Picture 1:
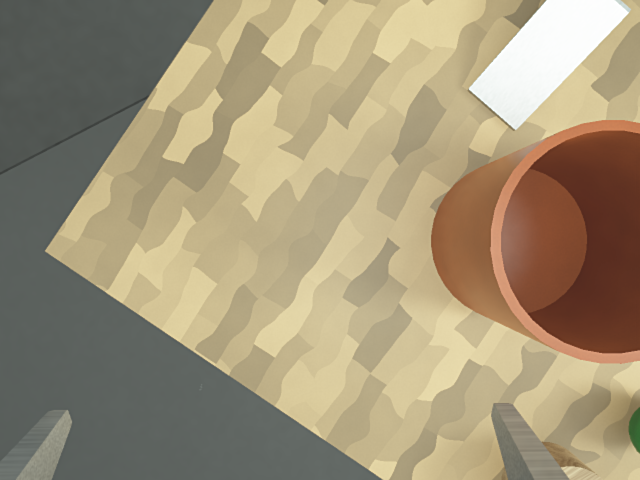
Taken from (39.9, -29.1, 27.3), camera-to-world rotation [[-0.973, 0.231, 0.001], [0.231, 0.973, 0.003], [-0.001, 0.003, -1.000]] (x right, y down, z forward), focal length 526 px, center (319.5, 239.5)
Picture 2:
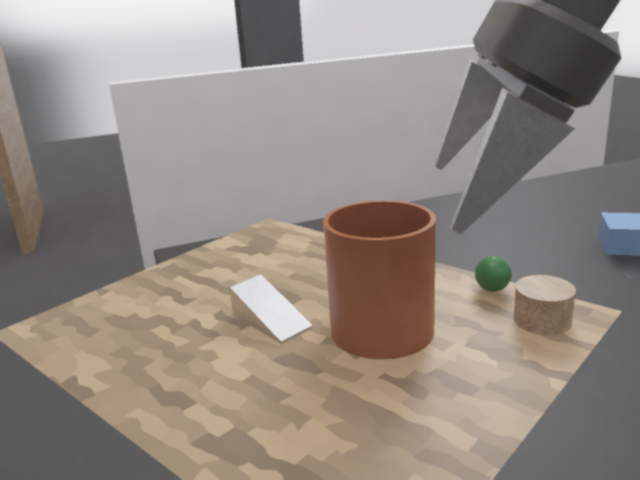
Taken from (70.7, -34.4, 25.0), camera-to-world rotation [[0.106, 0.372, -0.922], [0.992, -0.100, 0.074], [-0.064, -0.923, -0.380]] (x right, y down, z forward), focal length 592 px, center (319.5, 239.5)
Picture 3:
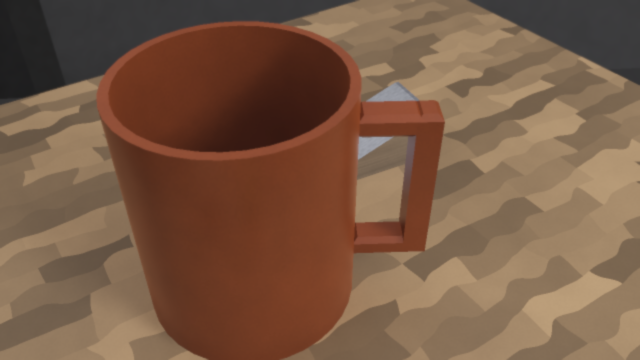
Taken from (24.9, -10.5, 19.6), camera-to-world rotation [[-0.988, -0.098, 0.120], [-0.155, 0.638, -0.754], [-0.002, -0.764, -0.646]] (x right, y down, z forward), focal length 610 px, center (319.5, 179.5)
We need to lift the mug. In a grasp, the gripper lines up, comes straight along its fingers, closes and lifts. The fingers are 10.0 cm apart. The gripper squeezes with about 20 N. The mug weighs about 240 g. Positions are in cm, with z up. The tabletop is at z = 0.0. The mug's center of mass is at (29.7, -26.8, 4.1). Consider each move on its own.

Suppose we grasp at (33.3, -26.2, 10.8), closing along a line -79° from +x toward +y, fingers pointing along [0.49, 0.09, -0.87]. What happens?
The fingers miss it, and close on air.

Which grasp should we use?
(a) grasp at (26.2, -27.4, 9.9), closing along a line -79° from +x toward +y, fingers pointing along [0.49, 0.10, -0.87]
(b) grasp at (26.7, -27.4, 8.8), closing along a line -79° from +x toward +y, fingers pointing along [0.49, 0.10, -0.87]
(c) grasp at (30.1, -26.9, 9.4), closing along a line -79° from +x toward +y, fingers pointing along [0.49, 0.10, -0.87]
(c)

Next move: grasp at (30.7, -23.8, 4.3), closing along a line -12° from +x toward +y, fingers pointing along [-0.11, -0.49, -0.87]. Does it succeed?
No

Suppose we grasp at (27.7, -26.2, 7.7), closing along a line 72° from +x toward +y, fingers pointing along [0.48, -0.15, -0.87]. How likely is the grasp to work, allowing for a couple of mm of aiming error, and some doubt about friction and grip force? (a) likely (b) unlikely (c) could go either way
c

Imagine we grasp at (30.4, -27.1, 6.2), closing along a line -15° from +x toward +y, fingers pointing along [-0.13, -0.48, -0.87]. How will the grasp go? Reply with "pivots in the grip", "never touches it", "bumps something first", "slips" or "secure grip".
secure grip

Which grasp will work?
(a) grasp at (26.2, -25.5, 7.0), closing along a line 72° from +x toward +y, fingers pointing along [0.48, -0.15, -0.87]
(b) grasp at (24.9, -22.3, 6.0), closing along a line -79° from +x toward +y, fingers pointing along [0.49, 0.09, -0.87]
(a)

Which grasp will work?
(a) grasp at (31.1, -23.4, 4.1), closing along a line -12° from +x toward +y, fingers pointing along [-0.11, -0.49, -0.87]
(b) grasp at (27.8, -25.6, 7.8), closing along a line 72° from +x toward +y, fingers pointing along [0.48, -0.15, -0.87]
(b)

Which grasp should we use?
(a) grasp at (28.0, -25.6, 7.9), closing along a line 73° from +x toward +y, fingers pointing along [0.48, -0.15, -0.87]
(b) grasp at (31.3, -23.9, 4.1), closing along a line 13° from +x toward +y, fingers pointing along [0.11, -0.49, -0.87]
(a)
